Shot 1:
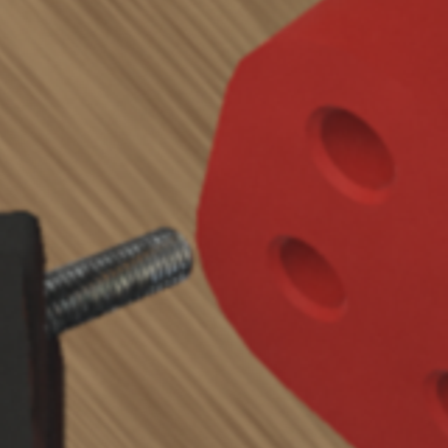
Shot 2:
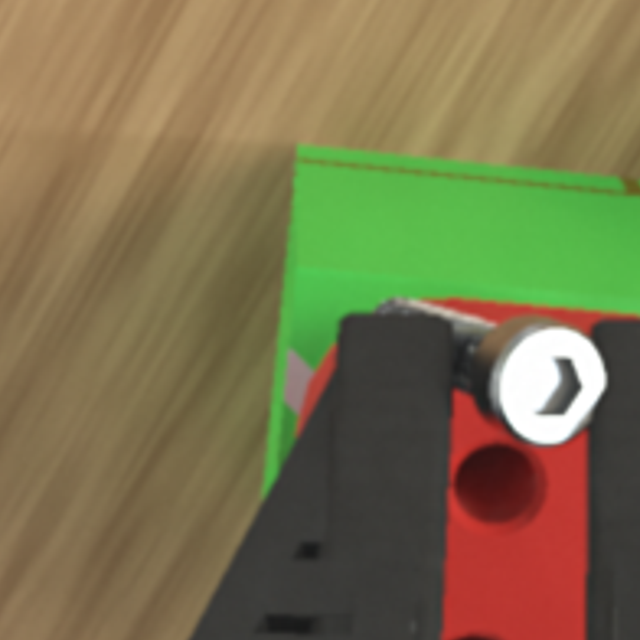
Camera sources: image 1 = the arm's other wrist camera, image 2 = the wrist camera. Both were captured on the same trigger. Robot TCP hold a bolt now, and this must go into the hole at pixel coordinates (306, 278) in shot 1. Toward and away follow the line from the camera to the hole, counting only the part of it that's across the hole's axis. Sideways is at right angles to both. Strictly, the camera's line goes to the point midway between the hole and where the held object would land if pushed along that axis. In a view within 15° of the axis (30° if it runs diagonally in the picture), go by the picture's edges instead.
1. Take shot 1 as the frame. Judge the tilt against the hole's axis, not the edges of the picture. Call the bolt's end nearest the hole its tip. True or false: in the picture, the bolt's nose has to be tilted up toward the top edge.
True
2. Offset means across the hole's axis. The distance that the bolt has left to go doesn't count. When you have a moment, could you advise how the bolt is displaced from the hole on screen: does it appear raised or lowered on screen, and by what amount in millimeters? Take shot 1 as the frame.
Raised, 8.0 mm
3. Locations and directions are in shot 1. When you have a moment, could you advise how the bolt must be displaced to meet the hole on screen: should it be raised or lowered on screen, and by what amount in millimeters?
Lowered, 8.0 mm
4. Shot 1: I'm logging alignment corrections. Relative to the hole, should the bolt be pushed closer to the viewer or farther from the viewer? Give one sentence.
It should be pushed closer to the viewer.
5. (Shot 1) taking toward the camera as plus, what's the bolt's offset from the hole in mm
-12.1 mm
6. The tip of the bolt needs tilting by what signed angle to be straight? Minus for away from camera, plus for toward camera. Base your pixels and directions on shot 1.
+15°
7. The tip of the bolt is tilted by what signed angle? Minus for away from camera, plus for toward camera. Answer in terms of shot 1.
-15°
